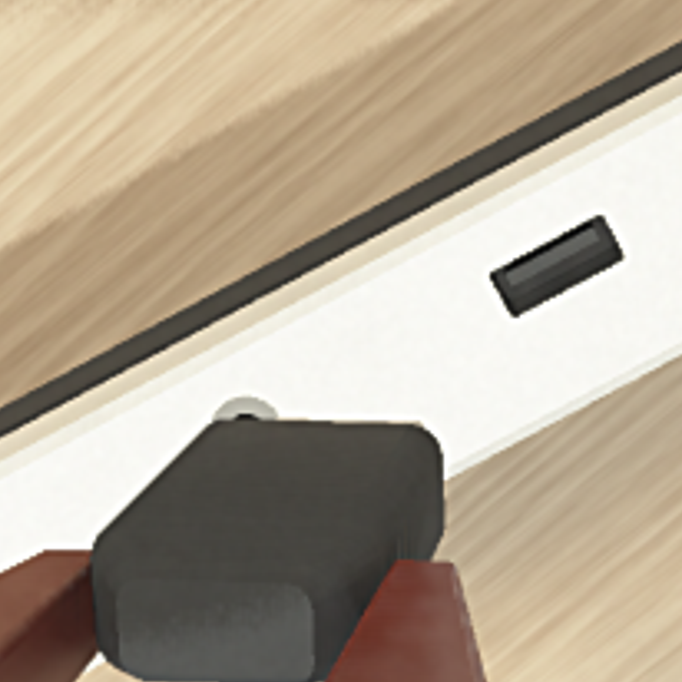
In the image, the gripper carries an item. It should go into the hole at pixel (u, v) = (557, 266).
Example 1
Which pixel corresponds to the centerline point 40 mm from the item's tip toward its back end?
(236, 604)
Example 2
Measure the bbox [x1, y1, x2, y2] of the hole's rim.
[486, 211, 627, 320]
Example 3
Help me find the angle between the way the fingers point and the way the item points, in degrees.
0.0°
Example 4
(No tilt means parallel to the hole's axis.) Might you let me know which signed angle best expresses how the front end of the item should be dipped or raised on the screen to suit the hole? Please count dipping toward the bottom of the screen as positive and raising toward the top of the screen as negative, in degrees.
+2.3°
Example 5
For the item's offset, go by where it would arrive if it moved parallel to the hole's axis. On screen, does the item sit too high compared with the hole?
No
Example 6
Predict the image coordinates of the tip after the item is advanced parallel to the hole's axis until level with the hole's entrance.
(368, 360)
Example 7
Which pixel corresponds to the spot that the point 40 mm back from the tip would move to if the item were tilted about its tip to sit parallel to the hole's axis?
(323, 579)
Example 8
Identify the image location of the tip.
(351, 445)
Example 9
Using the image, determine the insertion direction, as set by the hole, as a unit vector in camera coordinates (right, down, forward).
[-0.11, -0.28, 0.96]
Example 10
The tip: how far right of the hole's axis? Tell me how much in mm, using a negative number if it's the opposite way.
-18.4
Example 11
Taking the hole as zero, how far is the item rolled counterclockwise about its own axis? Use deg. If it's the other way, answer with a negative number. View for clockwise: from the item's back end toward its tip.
-28.5
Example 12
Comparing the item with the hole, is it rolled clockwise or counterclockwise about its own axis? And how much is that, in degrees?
Clockwise, 28.5°
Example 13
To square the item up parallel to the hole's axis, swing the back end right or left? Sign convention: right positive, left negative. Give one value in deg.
8.0
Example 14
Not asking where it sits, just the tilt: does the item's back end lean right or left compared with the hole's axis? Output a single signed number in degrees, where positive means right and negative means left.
-8.0
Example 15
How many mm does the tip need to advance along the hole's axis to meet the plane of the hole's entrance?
Can't tell exactly from nearly end-on: probably 36 to 59 mm. A side view would settle it.
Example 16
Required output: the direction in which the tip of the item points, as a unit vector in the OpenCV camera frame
[0.03, -0.31, 0.95]
